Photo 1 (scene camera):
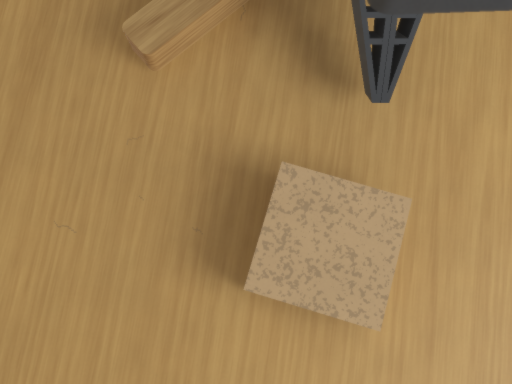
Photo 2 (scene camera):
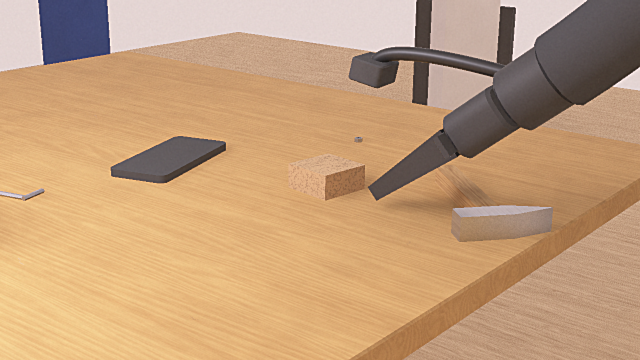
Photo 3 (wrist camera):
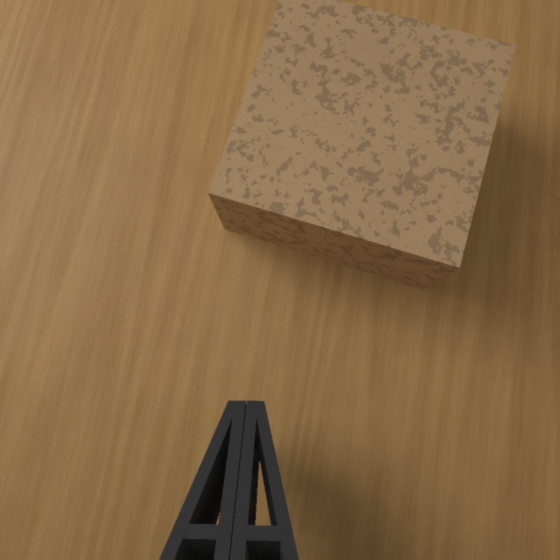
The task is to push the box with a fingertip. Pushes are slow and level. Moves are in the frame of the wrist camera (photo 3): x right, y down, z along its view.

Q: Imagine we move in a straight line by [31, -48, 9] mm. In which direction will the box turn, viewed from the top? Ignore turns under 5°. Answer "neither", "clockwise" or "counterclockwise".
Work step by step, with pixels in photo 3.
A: The push goes from [248, 422] to [369, 223].
In photo 3, it goes mostly up.
The center of mass is at [357, 145].
The push's line passes right of the center of mass.
Pushing up, right of the center of mass, turns it counterclockwise.
Answer: counterclockwise

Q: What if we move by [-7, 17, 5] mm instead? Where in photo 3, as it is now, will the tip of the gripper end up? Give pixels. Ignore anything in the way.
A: [223, 483]

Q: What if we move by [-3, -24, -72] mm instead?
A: [149, 402]
